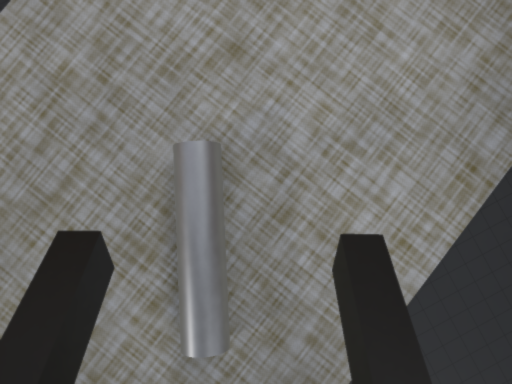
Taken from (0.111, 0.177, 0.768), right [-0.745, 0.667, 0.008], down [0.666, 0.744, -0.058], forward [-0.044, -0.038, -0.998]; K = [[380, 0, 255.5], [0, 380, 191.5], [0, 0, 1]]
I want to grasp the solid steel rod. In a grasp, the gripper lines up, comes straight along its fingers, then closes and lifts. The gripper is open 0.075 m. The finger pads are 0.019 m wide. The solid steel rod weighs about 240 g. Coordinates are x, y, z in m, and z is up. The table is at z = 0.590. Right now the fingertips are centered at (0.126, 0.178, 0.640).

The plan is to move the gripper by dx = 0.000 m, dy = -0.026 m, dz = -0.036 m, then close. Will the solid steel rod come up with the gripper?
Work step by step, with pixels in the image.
Open fingertips: (102, 194) and (276, 196)
Their height above the table: 0.014 m
Way in: clear.
The fingers overlap it by 0.019 m from their tips.
Width at the pads: 0.021 m
Once gripped, the pads press on it about 10° from head-on.
Weight: about 240 g
Center of mass: (201, 245)
The pads can hold that.
Answer: Yes

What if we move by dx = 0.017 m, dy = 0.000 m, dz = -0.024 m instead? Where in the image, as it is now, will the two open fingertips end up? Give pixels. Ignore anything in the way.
(99, 270) and (290, 272)

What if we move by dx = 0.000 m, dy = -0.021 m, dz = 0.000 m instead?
(68, 198) and (292, 201)

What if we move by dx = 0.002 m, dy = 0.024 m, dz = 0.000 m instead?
(153, 304) and (380, 307)
